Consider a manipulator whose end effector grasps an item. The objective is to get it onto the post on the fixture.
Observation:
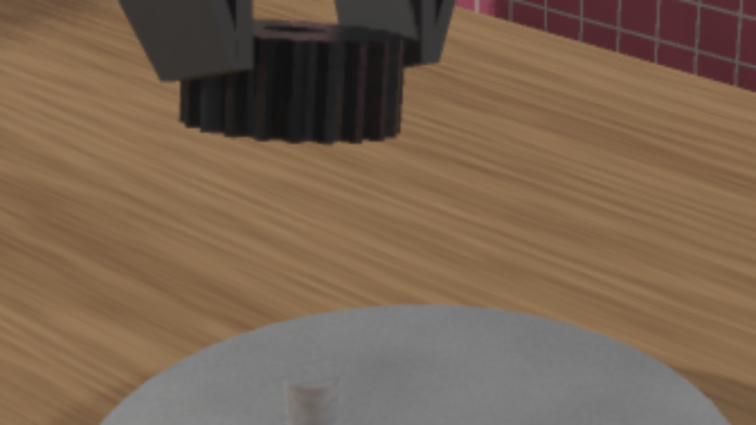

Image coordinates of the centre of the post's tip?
(311, 373)
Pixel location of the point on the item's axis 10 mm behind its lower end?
(294, 50)
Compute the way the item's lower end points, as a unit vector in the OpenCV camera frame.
[-0.07, 0.97, 0.24]
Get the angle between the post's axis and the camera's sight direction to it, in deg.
59 degrees
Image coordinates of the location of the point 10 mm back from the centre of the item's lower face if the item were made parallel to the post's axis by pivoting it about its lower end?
(286, 54)
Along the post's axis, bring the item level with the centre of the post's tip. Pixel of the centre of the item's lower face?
(305, 376)
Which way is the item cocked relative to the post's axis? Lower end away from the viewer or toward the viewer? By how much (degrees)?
toward, 15 degrees
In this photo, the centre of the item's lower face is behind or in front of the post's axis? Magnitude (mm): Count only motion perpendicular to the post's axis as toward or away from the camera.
in front, 0.7 mm
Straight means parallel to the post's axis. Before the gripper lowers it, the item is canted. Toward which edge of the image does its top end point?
Right
